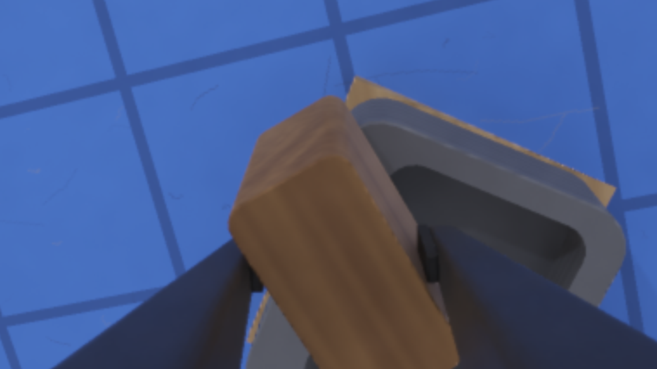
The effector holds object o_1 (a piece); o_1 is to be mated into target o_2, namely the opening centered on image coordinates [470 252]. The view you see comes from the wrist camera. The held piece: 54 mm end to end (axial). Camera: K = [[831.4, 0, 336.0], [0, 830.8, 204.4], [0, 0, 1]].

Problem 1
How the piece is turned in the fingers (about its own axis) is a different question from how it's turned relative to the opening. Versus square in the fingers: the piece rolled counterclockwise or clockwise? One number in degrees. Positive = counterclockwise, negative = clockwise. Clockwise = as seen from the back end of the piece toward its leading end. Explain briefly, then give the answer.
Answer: Across its leading end, its midline runs from (299, 218) to (385, 169)
Square in the fingers, that would run from (292, 197) to (391, 191)
So it's rolled about 27° counterclockwise
Answer: 27

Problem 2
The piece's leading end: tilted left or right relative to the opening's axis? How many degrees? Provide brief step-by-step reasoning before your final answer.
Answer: Leading end at (341, 194)
50 mm back along its center line: (347, 282)
If it were straight, that would be at (324, 283)
The difference has a component of 22.7 px right
At about 6.23 px/mm, that's 22.7 / 6.23 = 3.6 mm
Its back end leans asin(3.6 / 50) = 4° that way, so its leading end points left
Answer: Left, 4°

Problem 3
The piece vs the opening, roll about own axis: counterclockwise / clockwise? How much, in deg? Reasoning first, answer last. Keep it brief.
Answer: Across its leading end, its midline runs from (299, 218) to (385, 169)
Matched to the opening, that would run from (323, 237) to (360, 149)
So it's rolled about 37° clockwise
Answer: Clockwise, 37°

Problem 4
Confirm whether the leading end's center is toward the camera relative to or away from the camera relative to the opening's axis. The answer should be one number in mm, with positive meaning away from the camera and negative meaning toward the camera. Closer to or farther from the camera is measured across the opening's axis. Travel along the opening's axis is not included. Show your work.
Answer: Leading end at (341, 194), opening at (470, 252)
Gap along the axis ≈ 1.4 mm
Pushed straight in, it lands at (342, 192)
Its miss has a component of 67.2 px toward the camera
Scale that way ≈ 4.3 px/mm
Offset = 67.2 / 4.3 = 15.6 mm
Answer: -15.6
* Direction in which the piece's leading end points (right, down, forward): [-0.01, -0.29, 0.96]
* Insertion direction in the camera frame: [0.06, -0.30, 0.95]
